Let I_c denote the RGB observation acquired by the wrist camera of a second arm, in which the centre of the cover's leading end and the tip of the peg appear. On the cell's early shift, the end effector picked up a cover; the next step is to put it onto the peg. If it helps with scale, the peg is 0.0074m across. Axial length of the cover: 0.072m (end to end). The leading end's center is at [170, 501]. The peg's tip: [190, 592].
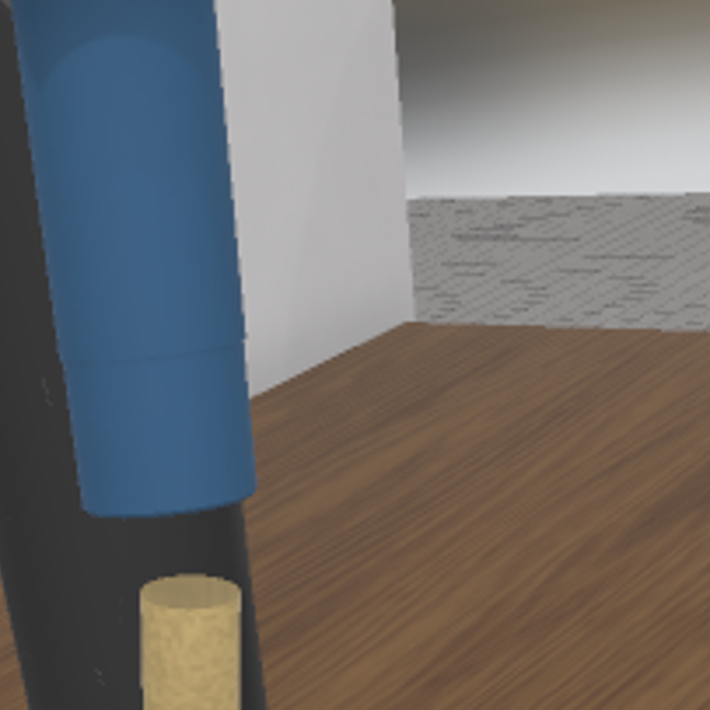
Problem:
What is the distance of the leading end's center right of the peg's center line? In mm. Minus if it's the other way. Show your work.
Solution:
Leading end at [170, 501], peg at [190, 592]
Gap along the axis ≈ 7.4 mm
Pushed straight on, it lands at [171, 601]
Its miss has a component of 19.0 px left
Scale that way ≈ 13.61 px/mm
Offset = 19.0 / 13.61 = 1.4 mm
=> -1.4
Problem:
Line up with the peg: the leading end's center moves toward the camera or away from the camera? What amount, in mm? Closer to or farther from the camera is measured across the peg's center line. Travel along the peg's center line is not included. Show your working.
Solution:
Leading end at [170, 501], peg at [190, 592]
Gap along the axis ≈ 7.4 mm
Pushed straight on, it lands at [171, 601]
Its miss has a component of 9.7 px toward the camera
Scale that way ≈ 4.66 px/mm
Offset = 9.7 / 4.66 = 2.1 mm
=> away, 2.1 mm
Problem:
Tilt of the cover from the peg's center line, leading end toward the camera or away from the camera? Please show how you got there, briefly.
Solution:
If it were straight, the cover would be seen about 74° from end-on
It's seen about 81° from end-on
Its rear end leans 81 - 74 = 7° away from the camera, so its leading end points toward the camera
=> toward
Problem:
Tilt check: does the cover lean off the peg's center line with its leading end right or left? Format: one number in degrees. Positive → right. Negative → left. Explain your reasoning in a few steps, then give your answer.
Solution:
Leading end at [170, 501]
20 mm back along its center line: [134, 190]
If it were straight, that would be at [166, 191]
The difference has a component of 32.1 px left
At about 15.38 px/mm, that's 32.1 / 15.38 = 2.1 mm
Its rear end leans asin(2.1 / 20) = 6° that way, so its leading end points right
=> +6
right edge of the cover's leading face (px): [257, 491]
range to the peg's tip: 12.9 cm
